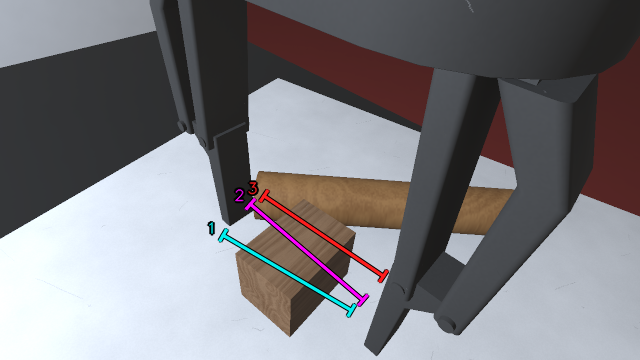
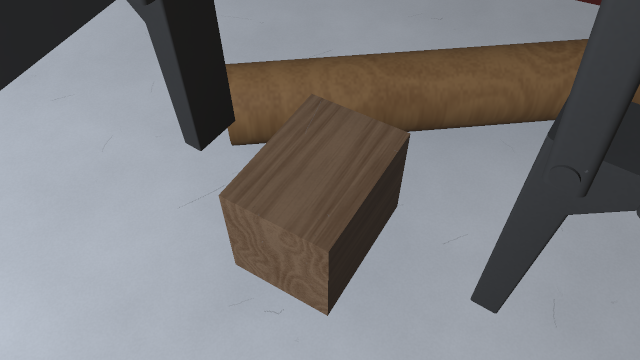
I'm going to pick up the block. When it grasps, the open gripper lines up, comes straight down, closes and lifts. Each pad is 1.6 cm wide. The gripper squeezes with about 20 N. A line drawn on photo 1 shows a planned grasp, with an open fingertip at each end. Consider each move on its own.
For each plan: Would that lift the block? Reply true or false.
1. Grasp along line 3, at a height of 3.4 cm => true
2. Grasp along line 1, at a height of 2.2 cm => true
